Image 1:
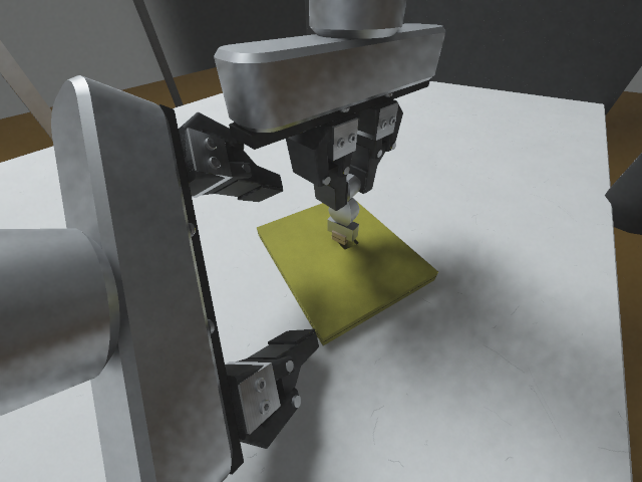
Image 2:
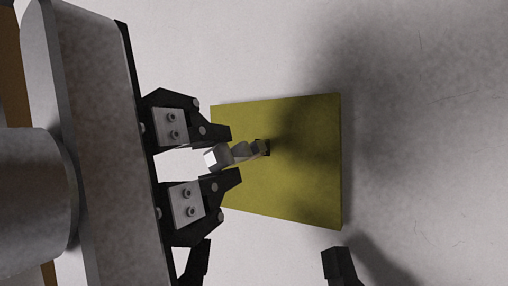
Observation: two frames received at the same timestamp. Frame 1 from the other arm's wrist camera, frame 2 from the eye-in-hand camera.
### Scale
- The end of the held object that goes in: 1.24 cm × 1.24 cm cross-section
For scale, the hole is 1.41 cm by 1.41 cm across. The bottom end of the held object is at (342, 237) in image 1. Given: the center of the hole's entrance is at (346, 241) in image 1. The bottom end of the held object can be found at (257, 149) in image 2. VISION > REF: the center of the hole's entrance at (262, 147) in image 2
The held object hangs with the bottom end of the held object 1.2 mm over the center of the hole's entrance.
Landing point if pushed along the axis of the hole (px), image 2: (258, 149)
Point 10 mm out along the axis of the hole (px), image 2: (255, 148)
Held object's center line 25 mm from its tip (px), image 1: (343, 213)
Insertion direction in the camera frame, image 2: [0.52, -0.08, 0.85]

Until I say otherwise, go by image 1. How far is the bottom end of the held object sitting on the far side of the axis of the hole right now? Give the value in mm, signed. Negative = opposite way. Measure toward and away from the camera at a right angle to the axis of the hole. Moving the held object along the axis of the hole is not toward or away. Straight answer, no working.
2.0

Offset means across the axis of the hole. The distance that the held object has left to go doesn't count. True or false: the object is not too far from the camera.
False

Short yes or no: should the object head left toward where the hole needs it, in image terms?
No
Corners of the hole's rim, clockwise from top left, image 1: (334, 238), (349, 232), (359, 243), (344, 250)

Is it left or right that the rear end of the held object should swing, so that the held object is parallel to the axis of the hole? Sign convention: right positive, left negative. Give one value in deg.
-1
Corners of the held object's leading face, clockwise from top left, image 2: (249, 146), (260, 140), (266, 153), (254, 159)
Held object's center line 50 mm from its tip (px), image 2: (215, 158)

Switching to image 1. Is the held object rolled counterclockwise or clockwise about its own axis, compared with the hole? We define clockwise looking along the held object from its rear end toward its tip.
Counterclockwise

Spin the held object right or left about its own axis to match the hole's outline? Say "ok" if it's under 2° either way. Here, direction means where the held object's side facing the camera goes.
Left
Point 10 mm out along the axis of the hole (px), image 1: (347, 231)

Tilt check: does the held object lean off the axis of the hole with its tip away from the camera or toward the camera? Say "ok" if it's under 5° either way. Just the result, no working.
ok

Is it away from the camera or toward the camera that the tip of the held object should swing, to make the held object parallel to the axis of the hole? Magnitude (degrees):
Away, 1°

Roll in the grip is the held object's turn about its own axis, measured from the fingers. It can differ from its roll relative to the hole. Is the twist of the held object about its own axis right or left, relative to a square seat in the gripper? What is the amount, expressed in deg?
Right, 11°
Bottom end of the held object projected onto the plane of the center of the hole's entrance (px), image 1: (342, 238)
